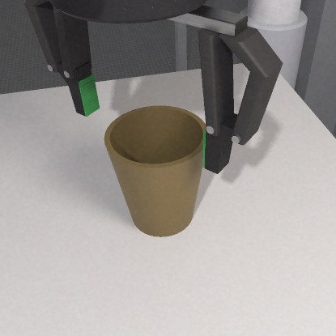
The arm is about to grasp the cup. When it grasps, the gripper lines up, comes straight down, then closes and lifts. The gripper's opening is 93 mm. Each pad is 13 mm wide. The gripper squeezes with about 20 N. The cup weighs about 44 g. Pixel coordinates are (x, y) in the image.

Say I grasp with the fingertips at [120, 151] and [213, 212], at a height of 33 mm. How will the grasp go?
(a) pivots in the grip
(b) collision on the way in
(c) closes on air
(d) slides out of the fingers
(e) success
e
